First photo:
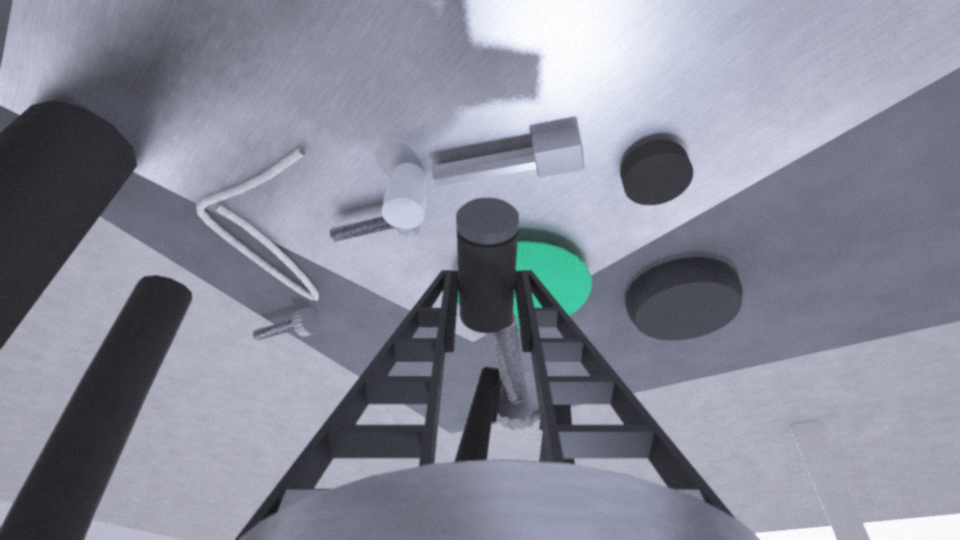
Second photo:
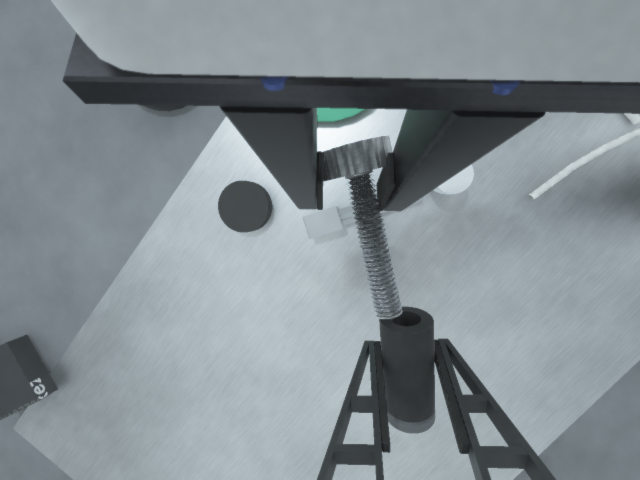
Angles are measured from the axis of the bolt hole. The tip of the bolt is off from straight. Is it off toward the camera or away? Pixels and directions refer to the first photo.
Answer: toward
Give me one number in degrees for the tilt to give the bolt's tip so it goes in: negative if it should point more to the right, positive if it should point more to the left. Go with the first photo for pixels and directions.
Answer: -7.9°
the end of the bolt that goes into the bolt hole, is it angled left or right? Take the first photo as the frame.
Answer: left
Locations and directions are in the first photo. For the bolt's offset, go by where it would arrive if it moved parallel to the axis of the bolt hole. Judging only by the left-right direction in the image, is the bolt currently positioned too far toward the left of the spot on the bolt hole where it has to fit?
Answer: No
